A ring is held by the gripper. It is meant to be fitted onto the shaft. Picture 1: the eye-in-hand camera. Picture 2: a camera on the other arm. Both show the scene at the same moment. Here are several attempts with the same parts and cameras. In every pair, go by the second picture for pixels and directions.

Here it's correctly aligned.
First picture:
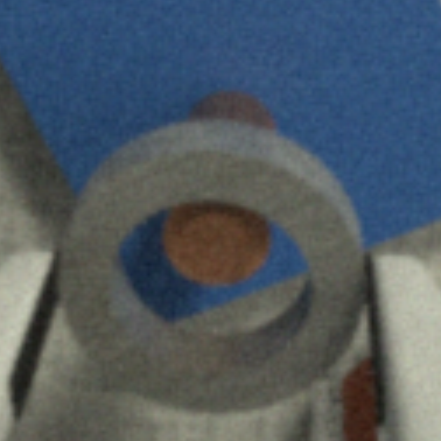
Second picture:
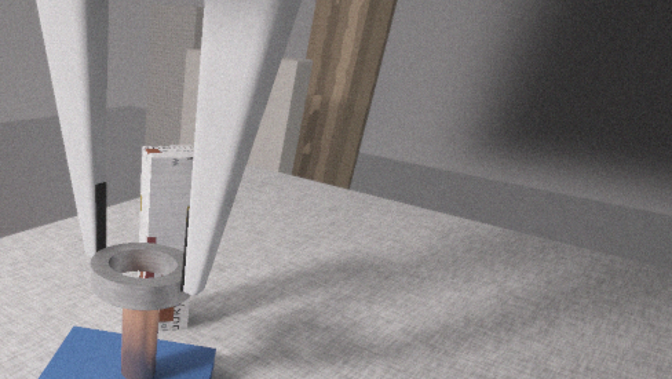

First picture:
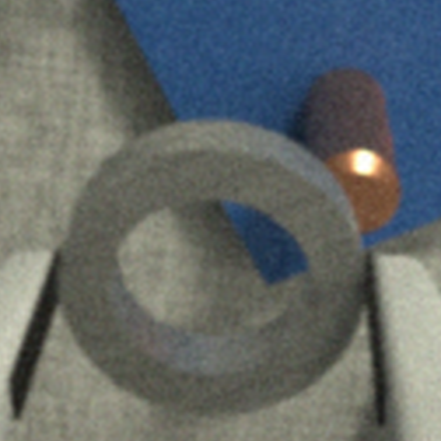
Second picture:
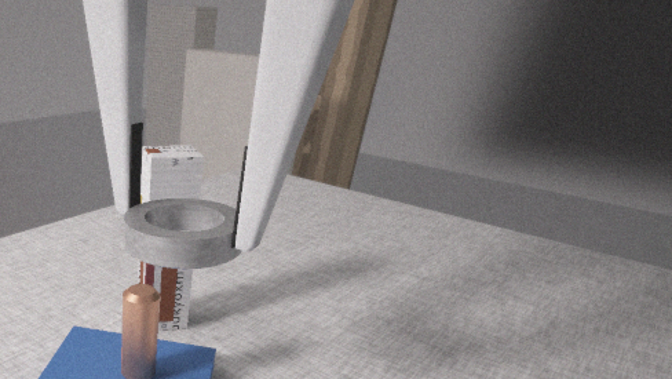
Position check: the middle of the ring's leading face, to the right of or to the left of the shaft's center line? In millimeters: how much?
right, 12.8 mm

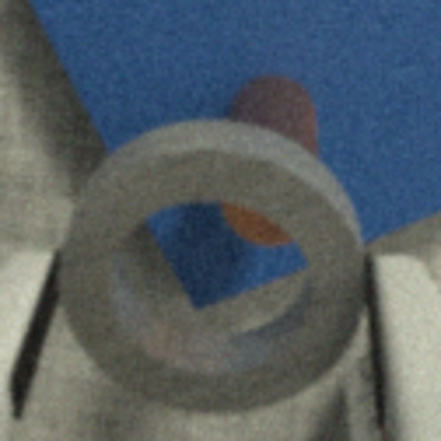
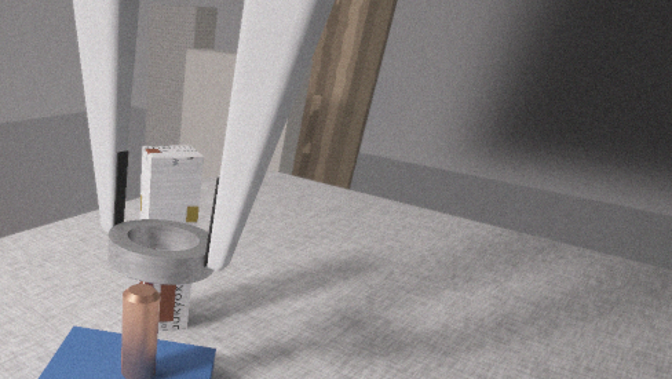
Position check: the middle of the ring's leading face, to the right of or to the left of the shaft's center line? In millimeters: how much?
right, 6.1 mm

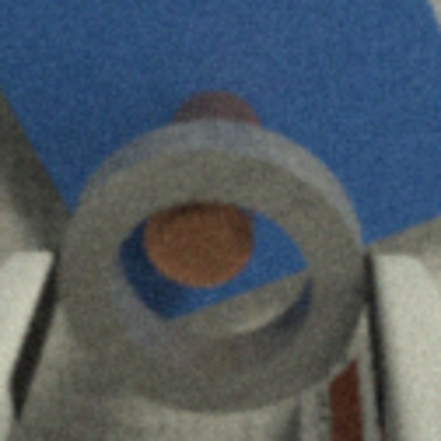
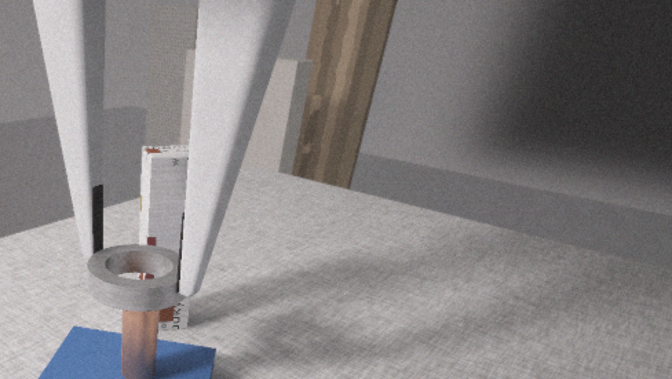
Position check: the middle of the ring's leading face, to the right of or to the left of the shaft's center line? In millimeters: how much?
left, 1.3 mm
